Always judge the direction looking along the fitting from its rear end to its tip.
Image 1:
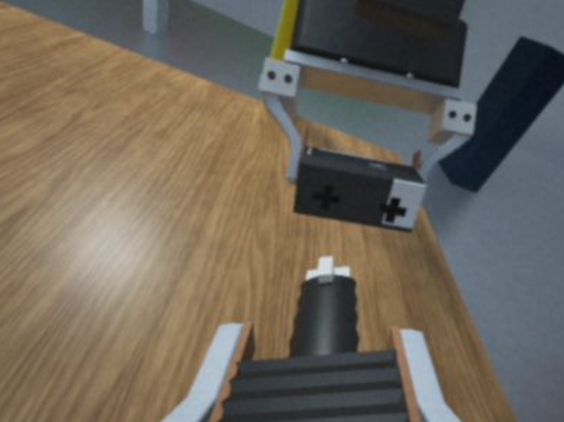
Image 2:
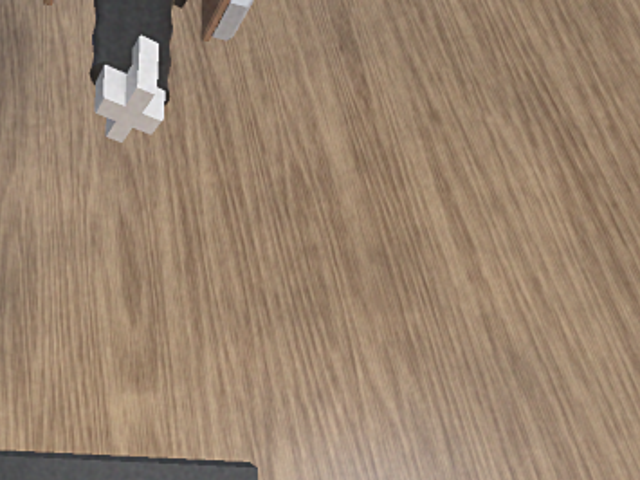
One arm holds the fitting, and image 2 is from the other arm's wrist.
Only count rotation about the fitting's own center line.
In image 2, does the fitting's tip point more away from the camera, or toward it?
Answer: toward
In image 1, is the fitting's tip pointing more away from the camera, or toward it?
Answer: away
